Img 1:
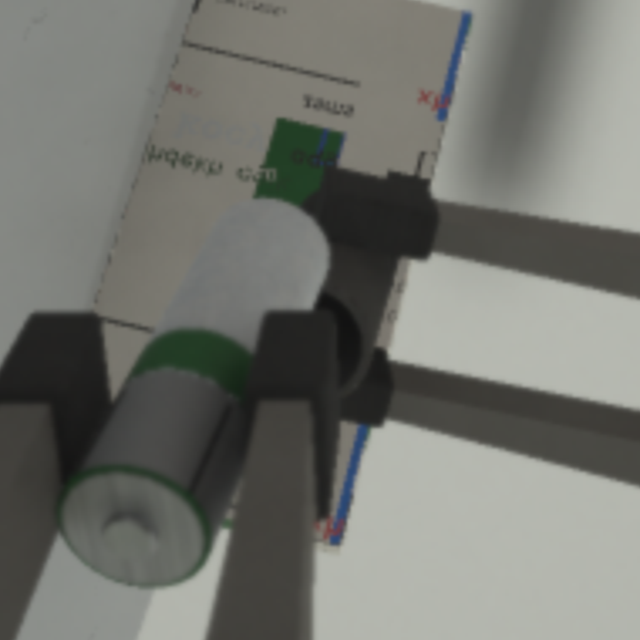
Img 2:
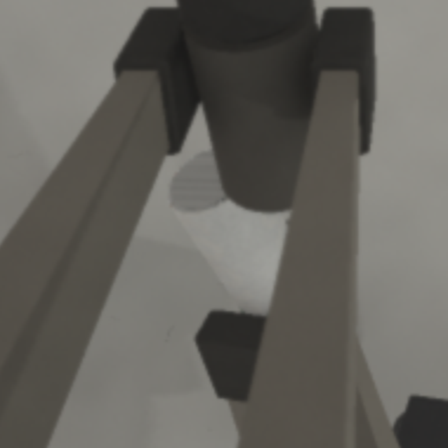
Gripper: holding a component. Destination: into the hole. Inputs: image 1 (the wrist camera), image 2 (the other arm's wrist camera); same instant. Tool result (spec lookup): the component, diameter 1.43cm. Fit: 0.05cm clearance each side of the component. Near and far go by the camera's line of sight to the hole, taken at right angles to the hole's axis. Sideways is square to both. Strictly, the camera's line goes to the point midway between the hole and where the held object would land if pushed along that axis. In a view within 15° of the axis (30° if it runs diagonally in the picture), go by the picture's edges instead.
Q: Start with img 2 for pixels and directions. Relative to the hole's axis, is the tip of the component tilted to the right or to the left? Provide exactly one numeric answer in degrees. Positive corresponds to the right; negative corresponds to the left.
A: -13

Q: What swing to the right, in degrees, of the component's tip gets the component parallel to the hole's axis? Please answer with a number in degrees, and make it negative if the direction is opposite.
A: 13

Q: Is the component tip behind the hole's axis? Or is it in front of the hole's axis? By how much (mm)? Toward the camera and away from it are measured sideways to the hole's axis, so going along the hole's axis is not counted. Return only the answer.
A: Behind, 10 mm

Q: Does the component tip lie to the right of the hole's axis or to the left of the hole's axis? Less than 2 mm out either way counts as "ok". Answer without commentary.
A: Left

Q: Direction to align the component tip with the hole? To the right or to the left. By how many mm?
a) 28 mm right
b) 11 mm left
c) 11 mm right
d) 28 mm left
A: c
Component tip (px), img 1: [270, 249]
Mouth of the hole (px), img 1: [302, 344]
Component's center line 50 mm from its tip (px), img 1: [132, 530]
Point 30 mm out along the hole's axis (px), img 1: [259, 446]
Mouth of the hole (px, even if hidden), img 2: [279, 170]
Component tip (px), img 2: [207, 177]
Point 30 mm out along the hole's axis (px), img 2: [303, 295]
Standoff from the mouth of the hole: 7 mm
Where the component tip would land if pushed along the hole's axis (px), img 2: [199, 146]
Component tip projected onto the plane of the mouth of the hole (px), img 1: [280, 233]
